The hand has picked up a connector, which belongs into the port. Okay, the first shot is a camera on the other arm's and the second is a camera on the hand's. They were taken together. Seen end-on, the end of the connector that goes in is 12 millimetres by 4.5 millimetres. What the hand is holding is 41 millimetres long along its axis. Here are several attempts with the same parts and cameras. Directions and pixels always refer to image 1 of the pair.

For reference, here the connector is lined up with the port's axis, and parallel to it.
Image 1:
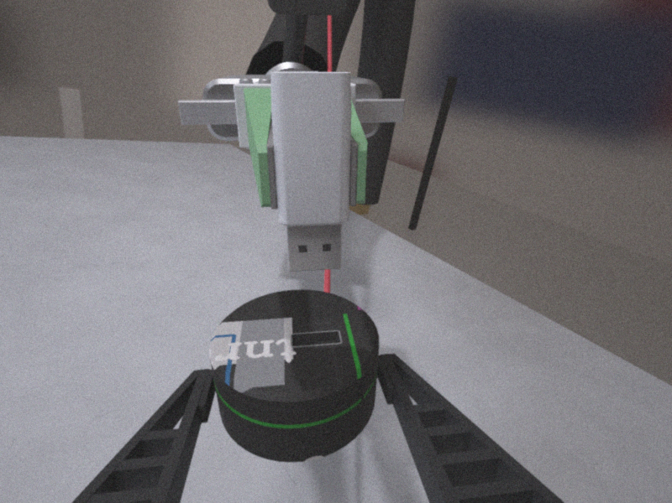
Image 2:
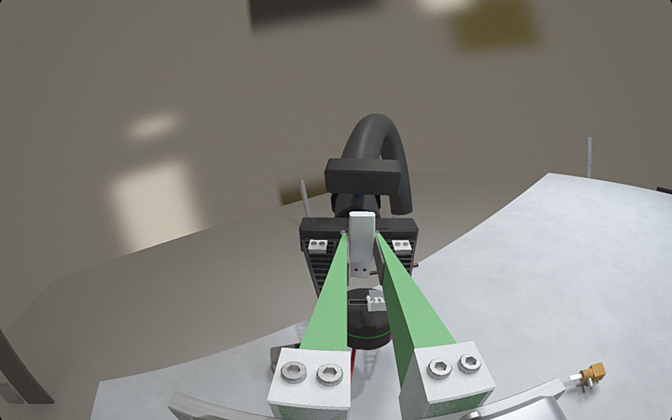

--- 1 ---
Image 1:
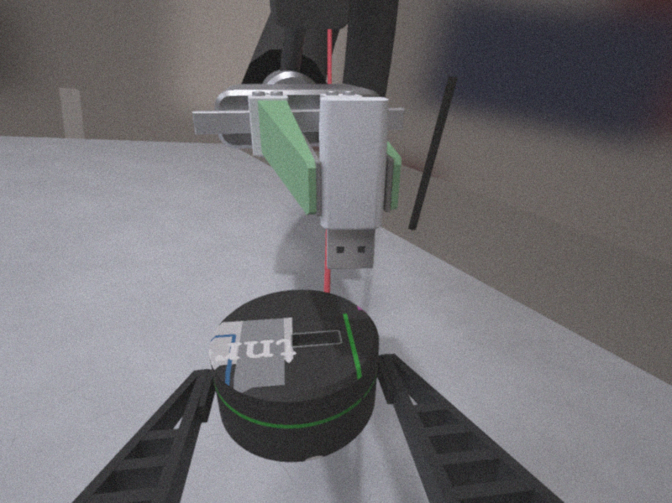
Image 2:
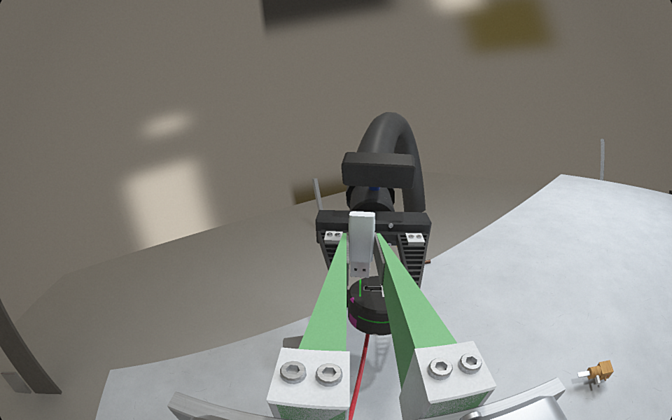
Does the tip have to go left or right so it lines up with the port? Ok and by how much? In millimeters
8.7 mm left
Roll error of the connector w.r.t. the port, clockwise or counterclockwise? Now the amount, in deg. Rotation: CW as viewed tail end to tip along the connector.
4.7° clockwise
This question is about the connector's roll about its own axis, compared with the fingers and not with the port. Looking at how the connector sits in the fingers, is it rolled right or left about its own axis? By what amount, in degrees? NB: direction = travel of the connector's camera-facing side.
7.8° left
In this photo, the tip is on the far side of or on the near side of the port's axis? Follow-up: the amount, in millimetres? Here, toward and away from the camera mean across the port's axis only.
10.3 mm to the far side
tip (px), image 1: [349, 265]

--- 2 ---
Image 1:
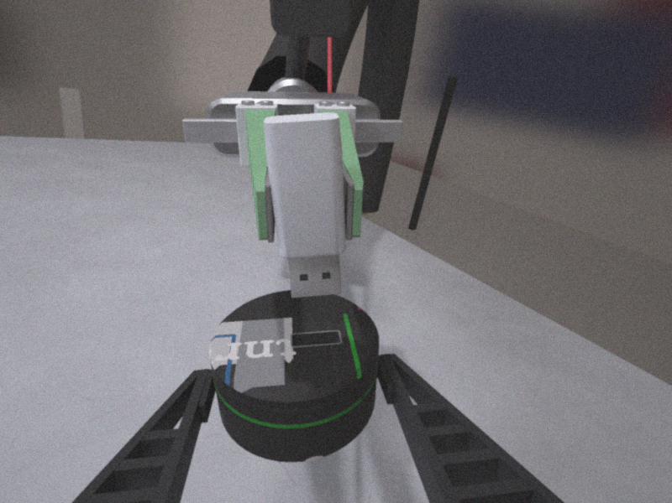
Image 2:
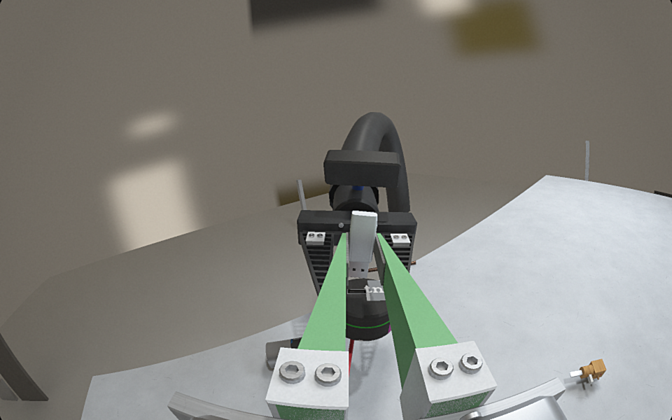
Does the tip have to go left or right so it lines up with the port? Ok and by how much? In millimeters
0.3 mm left
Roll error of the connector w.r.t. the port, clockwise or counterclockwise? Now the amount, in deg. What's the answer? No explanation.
2.6° clockwise
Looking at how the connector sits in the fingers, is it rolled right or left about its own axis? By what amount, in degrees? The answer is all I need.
2.1° left
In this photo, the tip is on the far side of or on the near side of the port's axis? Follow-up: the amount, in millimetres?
1.6 mm to the far side
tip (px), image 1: [316, 291]
